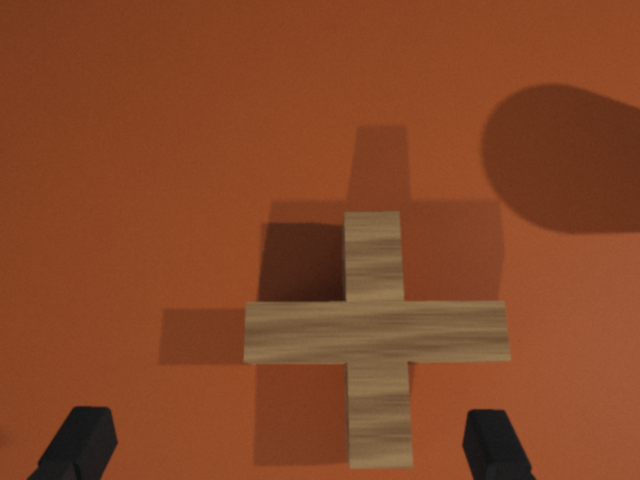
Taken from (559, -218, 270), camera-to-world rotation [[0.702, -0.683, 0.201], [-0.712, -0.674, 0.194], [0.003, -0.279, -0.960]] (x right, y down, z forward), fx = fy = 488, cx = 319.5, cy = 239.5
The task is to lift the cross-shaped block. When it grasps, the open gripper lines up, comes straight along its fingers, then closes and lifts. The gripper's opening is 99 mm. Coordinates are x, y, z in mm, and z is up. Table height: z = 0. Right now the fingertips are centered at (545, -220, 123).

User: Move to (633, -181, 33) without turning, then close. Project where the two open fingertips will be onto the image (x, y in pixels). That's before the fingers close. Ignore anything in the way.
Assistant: (272, 221) and (465, 223)

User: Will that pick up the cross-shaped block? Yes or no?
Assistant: Yes

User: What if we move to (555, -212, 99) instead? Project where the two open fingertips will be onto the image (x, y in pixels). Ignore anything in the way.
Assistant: (150, 378) and (443, 381)

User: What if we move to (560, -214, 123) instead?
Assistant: (140, 369) and (479, 371)
